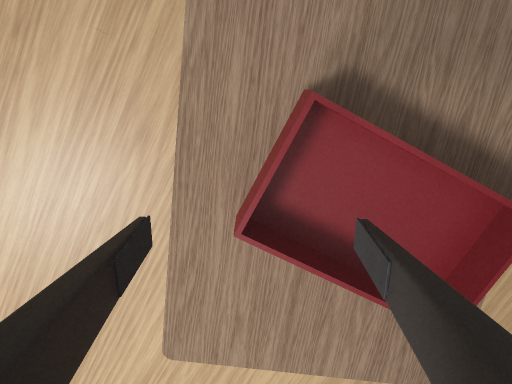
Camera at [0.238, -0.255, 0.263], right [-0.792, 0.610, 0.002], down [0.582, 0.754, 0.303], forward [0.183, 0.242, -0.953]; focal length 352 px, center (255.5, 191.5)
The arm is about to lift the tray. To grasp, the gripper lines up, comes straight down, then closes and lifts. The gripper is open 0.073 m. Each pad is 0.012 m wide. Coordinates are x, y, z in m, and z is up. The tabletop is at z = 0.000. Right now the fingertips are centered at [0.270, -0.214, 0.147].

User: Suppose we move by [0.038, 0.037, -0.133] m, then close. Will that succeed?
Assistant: Yes.
